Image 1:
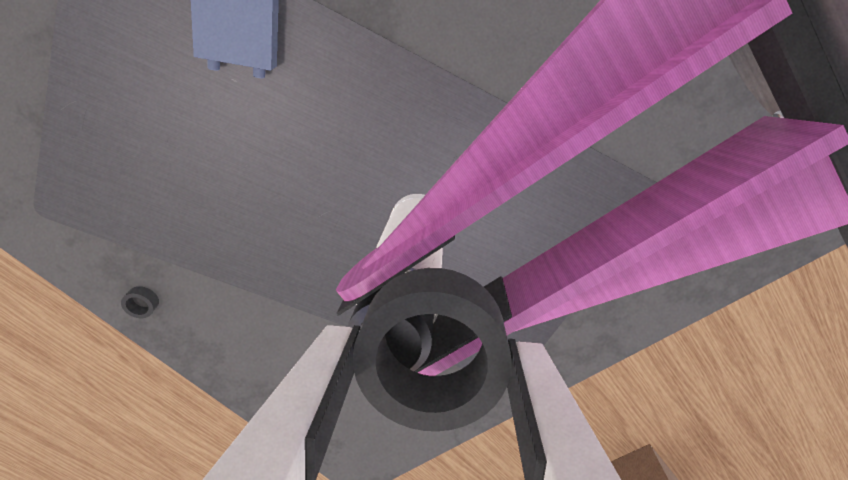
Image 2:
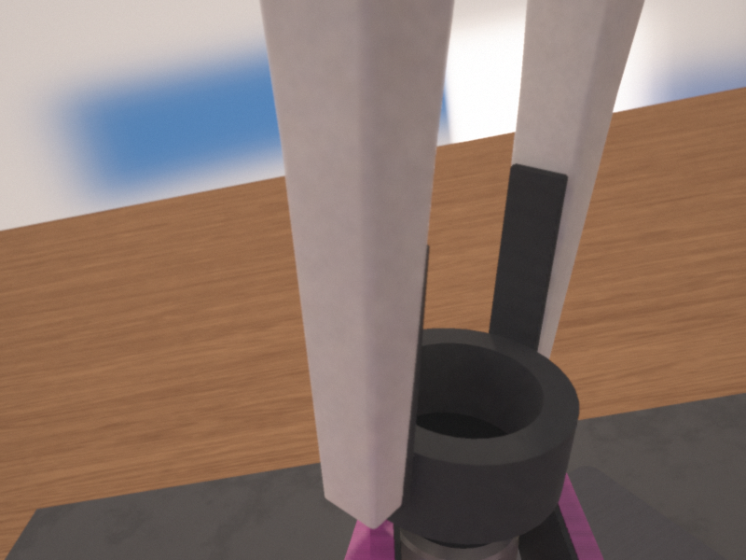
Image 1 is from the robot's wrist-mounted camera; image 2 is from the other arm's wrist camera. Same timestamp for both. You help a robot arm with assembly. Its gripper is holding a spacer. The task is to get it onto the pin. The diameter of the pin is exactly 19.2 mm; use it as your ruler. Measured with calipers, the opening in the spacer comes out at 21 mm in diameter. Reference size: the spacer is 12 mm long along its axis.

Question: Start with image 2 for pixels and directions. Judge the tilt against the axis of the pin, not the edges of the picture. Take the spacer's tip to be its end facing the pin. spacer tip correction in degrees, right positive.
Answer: 2

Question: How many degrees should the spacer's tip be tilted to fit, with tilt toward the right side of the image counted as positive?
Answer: 2°

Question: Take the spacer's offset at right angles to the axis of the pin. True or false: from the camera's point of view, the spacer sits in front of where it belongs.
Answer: True

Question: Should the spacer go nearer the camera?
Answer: No

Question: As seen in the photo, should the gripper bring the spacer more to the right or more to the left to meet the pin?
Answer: It should bring it more to the right.
